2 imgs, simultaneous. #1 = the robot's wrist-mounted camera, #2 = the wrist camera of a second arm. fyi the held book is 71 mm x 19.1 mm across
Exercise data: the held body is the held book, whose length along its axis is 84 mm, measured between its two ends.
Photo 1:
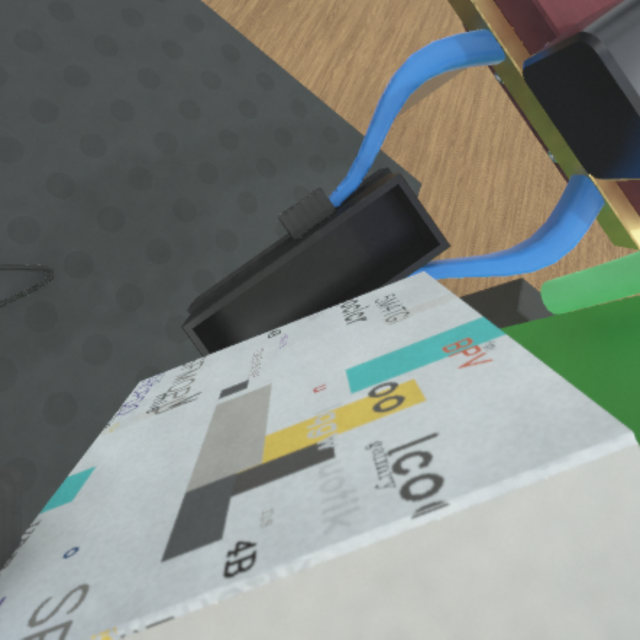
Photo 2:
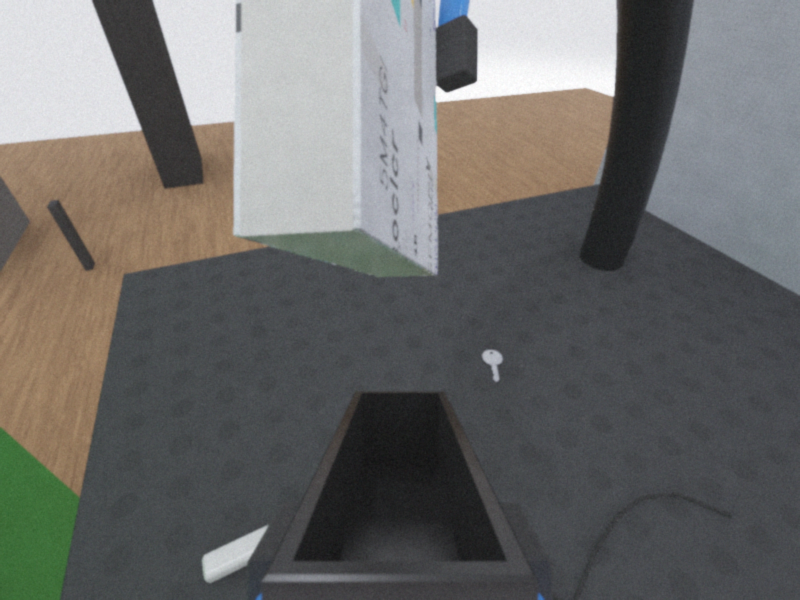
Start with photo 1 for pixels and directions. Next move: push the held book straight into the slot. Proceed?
No. Twist the held book 13.6° anticlockwise, as seen from its back end. Shift the held book 6 mm to the right and 12 mm toward the top of the picture. Then push it straight in.
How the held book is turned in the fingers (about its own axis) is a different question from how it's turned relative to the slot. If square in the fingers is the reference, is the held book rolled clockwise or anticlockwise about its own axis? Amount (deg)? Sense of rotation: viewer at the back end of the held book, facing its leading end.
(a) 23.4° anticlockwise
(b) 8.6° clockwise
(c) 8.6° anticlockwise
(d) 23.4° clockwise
a
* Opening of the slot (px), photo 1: (316, 286)
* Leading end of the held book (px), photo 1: (296, 364)
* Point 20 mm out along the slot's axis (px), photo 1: (320, 300)
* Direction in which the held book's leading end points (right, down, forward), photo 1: [0.00, -0.05, 1.00]
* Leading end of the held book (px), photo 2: (372, 263)
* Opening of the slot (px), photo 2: (400, 437)
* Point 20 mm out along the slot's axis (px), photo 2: (400, 333)
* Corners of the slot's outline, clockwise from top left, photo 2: (361, 393), (438, 393), (507, 561), (292, 561)
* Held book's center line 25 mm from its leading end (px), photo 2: (372, 152)
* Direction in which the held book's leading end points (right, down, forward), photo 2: [0.00, 1.00, -0.03]
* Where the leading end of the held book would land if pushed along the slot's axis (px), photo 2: (372, 418)
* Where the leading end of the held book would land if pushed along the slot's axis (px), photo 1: (294, 327)
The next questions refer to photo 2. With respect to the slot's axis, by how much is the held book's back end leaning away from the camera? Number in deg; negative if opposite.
1.5
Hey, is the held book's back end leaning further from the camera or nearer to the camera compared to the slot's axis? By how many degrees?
Further, 1.5°
